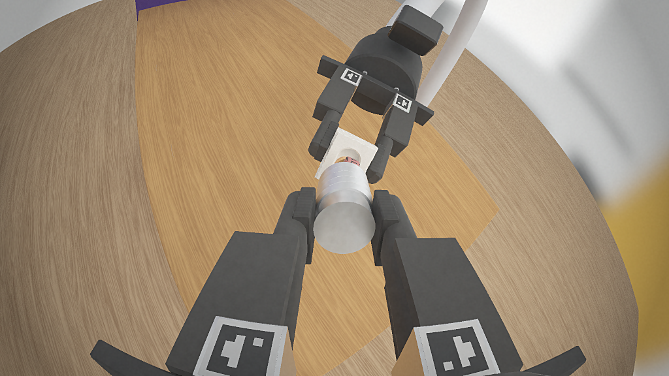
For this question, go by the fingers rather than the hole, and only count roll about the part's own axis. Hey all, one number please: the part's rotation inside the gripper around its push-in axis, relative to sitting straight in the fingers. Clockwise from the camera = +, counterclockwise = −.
25°
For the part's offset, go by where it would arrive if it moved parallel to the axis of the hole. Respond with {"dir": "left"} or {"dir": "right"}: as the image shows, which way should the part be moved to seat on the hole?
{"dir": "right"}
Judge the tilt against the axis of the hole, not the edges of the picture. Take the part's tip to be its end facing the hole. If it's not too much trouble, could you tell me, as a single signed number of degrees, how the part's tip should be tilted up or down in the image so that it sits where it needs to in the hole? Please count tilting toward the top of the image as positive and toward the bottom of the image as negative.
-8°
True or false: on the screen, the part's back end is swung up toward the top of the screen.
False
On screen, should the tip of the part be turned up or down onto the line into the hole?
down
